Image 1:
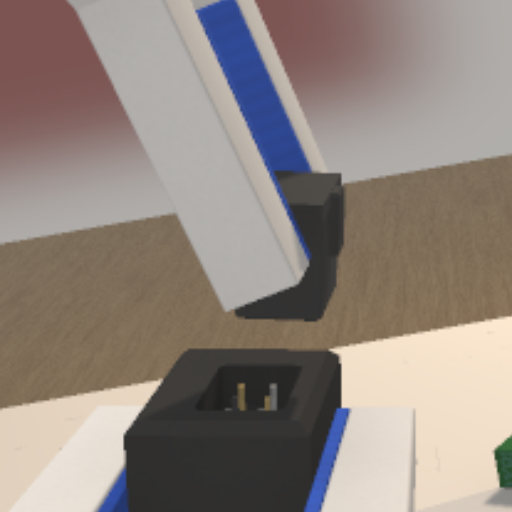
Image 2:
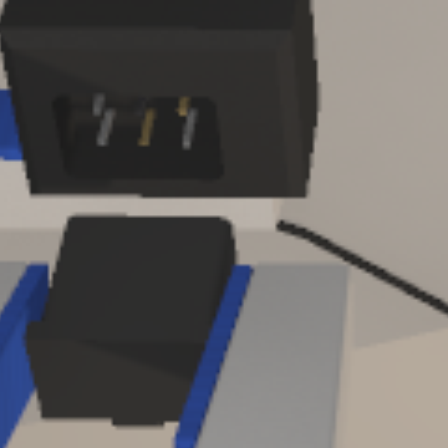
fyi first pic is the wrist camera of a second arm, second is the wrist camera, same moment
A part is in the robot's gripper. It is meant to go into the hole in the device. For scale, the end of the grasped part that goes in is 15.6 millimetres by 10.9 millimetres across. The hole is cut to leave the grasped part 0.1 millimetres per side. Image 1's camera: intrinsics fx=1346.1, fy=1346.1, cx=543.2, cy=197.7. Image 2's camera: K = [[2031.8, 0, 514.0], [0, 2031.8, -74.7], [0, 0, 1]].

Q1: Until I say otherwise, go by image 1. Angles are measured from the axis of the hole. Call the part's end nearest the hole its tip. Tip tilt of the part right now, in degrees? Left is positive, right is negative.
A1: +2°

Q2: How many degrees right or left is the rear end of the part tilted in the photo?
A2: 2° right.

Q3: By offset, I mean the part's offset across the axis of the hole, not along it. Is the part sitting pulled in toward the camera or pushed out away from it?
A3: Pushed out away from the camera, 1.9 mm.

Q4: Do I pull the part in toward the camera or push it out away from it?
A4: Pull it in toward the camera, 1.9 mm.

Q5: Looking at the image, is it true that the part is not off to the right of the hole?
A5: No
